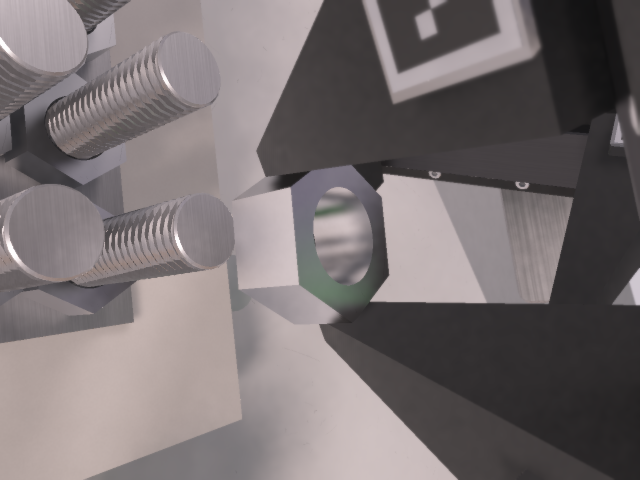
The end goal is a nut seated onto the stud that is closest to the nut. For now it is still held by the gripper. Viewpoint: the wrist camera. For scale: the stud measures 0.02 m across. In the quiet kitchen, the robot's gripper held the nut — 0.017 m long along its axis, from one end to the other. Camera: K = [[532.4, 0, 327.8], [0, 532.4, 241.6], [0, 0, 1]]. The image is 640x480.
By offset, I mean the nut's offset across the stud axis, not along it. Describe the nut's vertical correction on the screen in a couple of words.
Move it up

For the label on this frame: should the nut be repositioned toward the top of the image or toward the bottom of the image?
Top

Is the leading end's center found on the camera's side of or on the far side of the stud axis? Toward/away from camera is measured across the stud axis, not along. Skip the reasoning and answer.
far side

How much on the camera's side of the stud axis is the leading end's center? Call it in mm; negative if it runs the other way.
-5

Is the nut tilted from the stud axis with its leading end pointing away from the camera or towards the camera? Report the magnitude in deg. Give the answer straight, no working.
towards, 0.2°
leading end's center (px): (286, 244)
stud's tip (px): (208, 230)
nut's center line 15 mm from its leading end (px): (337, 237)
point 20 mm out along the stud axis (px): (264, 218)
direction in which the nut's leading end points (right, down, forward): [-0.78, 0.11, 0.62]
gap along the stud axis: 21 mm
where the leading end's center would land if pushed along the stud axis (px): (227, 253)
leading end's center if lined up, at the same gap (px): (266, 218)
